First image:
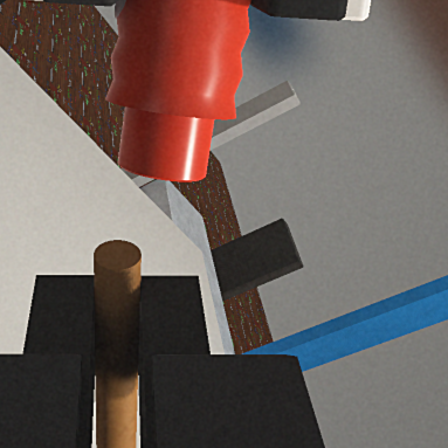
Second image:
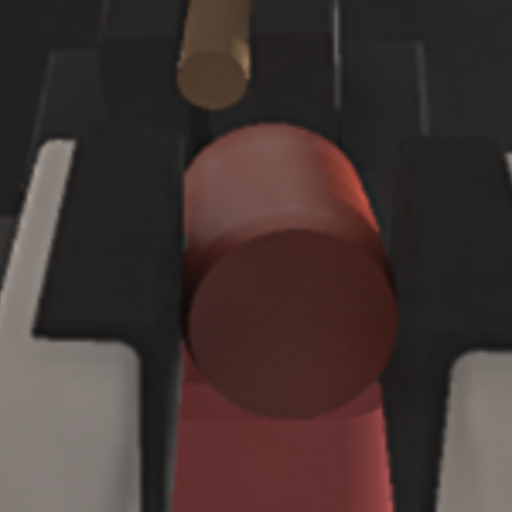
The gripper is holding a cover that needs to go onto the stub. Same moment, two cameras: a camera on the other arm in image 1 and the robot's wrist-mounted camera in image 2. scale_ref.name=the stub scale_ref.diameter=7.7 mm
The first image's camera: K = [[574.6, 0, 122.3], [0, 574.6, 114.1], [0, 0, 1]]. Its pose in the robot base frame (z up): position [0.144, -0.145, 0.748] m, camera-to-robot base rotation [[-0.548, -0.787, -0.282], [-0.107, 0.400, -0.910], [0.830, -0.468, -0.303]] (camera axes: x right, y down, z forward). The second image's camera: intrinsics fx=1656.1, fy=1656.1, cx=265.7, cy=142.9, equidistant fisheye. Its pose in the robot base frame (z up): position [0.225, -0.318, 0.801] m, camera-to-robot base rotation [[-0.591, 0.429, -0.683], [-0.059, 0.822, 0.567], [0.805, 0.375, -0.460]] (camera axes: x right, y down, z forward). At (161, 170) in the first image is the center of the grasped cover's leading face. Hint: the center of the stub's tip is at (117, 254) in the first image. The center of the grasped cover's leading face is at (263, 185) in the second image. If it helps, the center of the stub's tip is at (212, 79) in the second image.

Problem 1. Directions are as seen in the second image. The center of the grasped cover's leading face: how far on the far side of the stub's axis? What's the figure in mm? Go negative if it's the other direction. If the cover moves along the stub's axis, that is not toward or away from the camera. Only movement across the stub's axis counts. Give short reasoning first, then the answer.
The second image: leading end at (263, 185), stub at (212, 79)
The first image: leading end at (161, 170), stub at (117, 254)
Let g be the gap along the axis, d the offset away from the second image's camera, and s the offset to the right in the second image
s ≈ 6.5 mm
In the second image it looks 10.1 mm out along the axis: 0.54 g + 0.84 d - 0.03 s = 10.1
In the first image it looks 11.8 mm out along the axis: 0.79 g - 0.6 d - 0.09 s = 11.8
Solving: g = 16.8 mm, d = 1.5 mm
So: 1.5

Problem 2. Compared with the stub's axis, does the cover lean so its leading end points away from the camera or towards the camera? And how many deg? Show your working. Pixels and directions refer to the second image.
If it were straight, the cover would be seen about 36° from end-on
It's seen about 19° from end-on
Its rear end leans 36 - 19 = 17° towards the camera, so its leading end points away from the camera
So: 17 degrees away

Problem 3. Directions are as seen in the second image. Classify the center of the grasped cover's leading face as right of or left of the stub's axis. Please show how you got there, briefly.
Leading end at (263, 185), stub at (212, 79)
Gap along the axis ≈ 16.8 mm
Pushed straight on, it lands at (269, 97)
Its miss has a component of 59.0 px right
Scale that way ≈ 9.01 px/mm
Offset = 59.0 / 9.01 = 6.5 mm
So: right

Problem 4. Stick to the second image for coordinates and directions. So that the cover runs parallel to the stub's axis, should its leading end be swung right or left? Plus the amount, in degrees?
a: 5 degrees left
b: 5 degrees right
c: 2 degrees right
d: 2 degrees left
b
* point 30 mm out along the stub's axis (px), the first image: (118, 78)
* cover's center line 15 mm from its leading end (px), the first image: (175, 67)
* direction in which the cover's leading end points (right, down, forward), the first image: [-0.13, 0.98, 0.12]
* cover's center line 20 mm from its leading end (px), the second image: (278, 255)
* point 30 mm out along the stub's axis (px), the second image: (191, 247)
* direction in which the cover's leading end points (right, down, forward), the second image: [-0.07, -0.30, 0.95]
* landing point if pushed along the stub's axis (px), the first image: (157, 264)

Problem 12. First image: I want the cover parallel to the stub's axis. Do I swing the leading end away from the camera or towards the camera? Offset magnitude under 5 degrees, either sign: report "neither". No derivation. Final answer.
away

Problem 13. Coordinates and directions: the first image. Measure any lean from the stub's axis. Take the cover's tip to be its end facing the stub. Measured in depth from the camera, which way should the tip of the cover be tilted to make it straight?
Away from the camera
